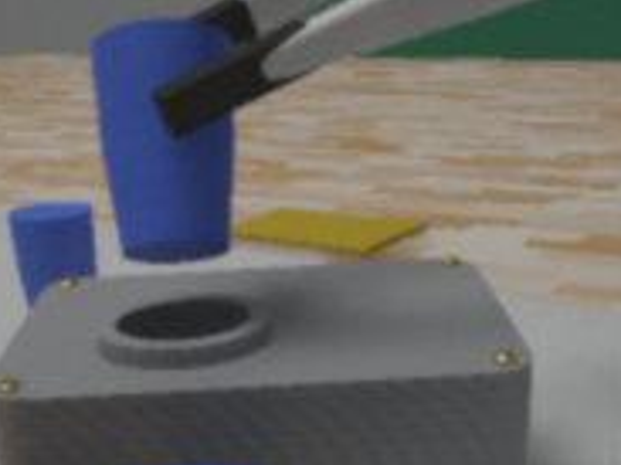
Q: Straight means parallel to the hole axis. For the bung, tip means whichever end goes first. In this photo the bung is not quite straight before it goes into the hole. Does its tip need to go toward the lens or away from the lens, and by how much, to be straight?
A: Away from the lens, 26.9°
